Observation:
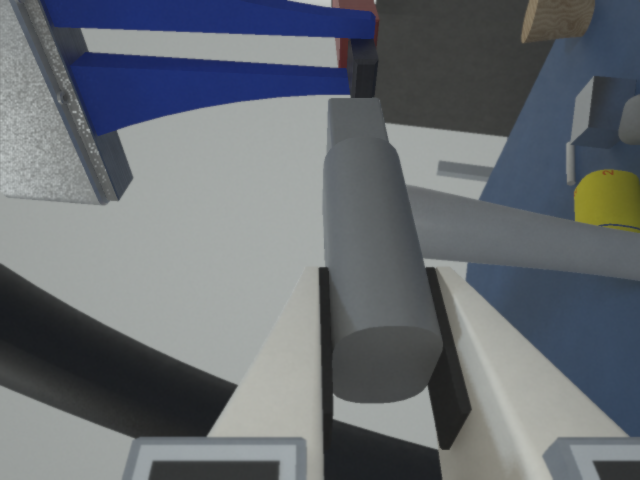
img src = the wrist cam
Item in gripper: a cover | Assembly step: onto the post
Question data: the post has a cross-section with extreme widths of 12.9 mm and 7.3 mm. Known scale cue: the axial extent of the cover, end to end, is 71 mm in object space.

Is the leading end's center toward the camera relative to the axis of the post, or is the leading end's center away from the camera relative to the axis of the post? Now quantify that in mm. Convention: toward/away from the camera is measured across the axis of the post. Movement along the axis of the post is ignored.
away, 1.8 mm
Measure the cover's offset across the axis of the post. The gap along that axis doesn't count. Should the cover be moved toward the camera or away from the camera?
toward the camera
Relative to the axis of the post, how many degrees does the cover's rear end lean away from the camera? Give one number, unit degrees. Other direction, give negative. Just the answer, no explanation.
2
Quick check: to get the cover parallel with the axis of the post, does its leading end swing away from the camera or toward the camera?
away
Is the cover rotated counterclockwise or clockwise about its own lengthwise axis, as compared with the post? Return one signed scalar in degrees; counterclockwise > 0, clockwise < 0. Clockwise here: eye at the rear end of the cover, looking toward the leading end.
0
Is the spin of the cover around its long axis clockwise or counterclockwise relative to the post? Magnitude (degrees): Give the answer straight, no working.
0°
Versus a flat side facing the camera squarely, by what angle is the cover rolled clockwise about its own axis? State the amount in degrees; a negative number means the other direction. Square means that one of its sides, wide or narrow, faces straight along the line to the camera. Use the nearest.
10
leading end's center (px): [351, 129]
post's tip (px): [364, 82]
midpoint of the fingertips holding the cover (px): [373, 290]
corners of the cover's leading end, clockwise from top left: [328, 97], [380, 97], [372, 157], [326, 158]
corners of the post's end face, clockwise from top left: [357, 64], [374, 64], [371, 98], [354, 98]
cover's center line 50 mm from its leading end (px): [370, 273]
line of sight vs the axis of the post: 27°
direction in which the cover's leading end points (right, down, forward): [-0.01, -0.75, 0.67]
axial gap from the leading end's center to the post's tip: 21.4 mm
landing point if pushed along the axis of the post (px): [347, 91]
